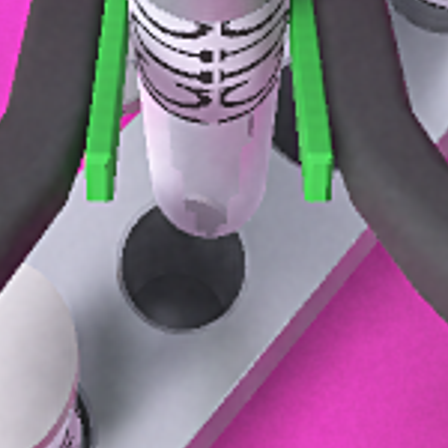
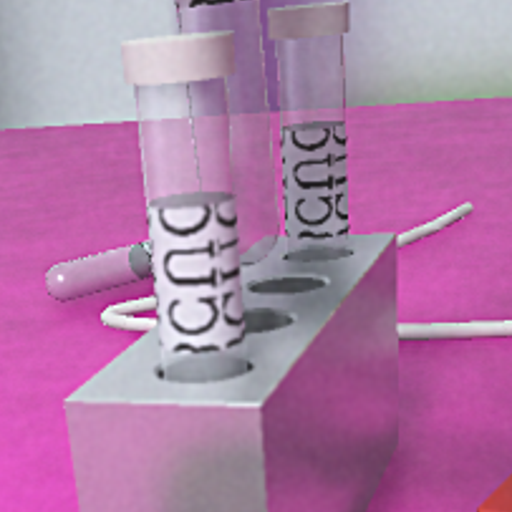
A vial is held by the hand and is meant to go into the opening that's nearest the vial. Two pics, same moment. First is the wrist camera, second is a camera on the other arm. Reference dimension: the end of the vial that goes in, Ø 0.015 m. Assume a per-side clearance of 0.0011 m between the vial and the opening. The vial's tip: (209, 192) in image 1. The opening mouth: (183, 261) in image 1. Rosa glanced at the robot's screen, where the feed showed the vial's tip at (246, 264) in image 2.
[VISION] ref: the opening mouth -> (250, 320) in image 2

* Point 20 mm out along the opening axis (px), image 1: (188, 220)
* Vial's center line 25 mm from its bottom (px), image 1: (209, 129)
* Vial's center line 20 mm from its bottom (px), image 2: (234, 162)
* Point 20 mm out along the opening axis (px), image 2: (243, 219)
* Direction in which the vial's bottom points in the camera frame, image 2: [0.13, 0.88, 0.46]
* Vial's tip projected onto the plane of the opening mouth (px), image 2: (249, 311)
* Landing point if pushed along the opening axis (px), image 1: (205, 212)

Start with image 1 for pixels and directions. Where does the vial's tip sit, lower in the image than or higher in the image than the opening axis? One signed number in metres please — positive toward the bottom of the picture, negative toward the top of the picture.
-0.0066

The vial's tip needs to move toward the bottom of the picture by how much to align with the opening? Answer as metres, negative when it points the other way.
0.0066

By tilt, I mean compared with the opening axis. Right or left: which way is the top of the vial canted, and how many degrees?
Left, 2.8 degrees

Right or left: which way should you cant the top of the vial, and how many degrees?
Right, 2.8 degrees

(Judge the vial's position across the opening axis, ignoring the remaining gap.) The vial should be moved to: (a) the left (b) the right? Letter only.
a

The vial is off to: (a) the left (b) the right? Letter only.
b

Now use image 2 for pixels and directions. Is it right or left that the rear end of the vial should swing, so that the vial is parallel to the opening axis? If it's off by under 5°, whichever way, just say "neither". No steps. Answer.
neither

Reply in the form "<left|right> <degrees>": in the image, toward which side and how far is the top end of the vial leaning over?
left 2.5
